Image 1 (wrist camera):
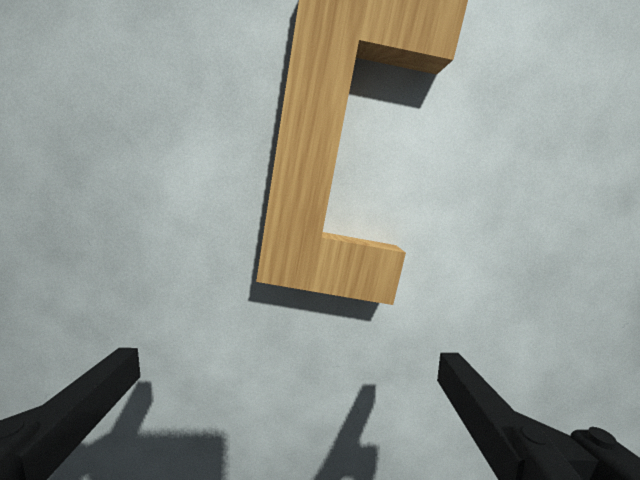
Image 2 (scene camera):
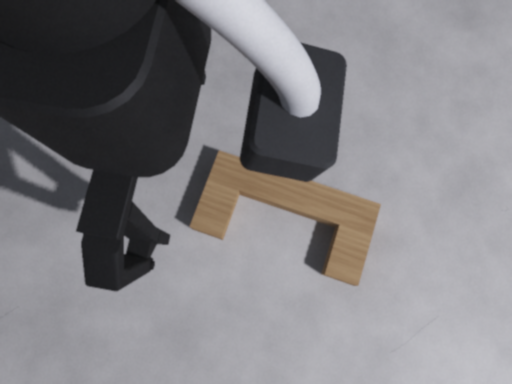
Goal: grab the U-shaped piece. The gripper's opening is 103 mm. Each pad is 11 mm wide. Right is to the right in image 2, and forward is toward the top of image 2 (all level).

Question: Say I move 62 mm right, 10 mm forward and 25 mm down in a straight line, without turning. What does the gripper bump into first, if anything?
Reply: Nothing
